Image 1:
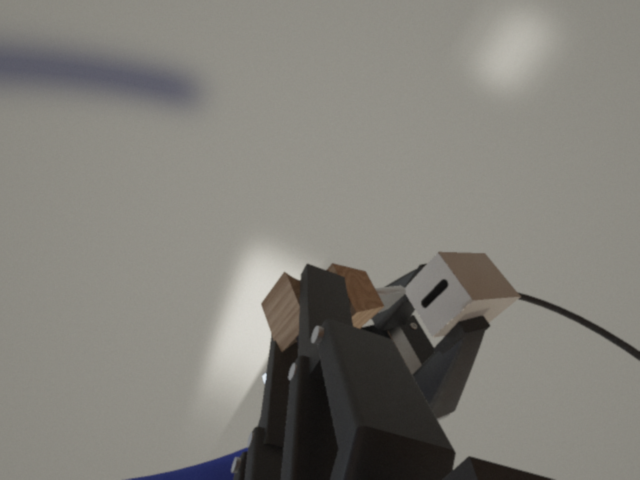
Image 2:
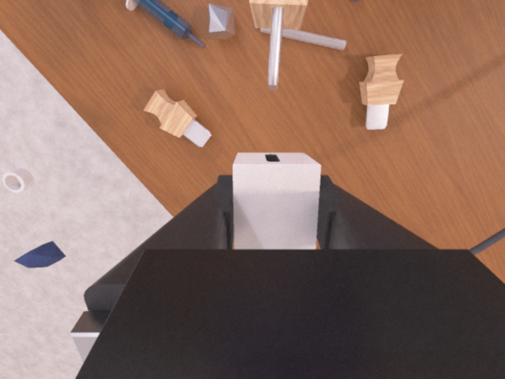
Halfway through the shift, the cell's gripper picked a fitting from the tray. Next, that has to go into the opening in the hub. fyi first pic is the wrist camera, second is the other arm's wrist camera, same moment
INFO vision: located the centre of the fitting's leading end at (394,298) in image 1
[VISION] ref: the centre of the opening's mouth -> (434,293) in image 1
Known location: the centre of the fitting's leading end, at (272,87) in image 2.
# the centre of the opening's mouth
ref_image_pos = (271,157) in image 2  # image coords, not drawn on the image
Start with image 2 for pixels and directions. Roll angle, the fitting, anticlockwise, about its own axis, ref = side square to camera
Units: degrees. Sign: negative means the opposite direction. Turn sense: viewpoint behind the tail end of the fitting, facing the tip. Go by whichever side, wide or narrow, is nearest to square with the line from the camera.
-1
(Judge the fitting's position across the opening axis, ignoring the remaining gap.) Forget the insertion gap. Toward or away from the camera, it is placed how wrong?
Too much toward the camera
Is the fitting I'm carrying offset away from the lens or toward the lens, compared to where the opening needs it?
It's offset toward the lens.
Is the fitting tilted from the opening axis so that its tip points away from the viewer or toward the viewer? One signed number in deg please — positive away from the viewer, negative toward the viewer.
-1
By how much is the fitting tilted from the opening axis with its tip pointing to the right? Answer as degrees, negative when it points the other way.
-3
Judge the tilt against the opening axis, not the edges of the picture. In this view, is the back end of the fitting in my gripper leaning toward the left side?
No
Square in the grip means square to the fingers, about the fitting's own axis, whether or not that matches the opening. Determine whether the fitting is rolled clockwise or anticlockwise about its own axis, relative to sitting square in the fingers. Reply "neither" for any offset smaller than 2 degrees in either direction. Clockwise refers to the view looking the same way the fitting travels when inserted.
clockwise
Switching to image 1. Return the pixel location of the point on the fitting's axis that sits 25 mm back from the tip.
(356,303)
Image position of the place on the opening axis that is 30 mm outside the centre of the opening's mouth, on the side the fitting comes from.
(392,296)
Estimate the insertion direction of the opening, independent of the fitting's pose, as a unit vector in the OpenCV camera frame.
[0.82, 0.04, 0.57]
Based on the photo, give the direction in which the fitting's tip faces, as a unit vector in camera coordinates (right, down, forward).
[0.79, 0.00, 0.61]
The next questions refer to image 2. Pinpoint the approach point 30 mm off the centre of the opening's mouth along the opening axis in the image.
(273,78)
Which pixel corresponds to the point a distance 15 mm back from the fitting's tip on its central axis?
(276,43)
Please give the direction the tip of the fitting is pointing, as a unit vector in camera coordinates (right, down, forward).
[-0.06, 0.97, 0.25]
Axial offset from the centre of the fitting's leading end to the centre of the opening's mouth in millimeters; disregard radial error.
26.6 mm
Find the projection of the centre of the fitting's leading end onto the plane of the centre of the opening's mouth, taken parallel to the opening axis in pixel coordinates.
(271,158)
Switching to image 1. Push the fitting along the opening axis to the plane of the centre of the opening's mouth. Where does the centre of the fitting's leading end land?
(431,296)
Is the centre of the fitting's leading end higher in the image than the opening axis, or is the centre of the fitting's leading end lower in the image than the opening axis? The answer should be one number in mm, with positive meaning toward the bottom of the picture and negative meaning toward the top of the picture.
1.1
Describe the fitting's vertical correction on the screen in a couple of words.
Move it up
